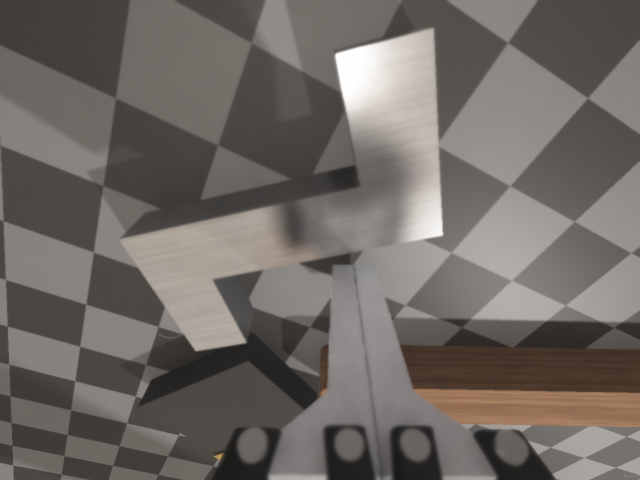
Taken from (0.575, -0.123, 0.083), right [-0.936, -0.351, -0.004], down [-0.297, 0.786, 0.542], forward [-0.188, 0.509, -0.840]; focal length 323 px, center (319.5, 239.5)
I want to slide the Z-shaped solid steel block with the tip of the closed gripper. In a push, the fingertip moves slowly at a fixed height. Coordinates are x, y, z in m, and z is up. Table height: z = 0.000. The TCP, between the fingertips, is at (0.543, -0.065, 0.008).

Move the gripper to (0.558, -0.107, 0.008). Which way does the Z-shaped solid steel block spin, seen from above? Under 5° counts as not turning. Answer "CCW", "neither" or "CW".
CCW
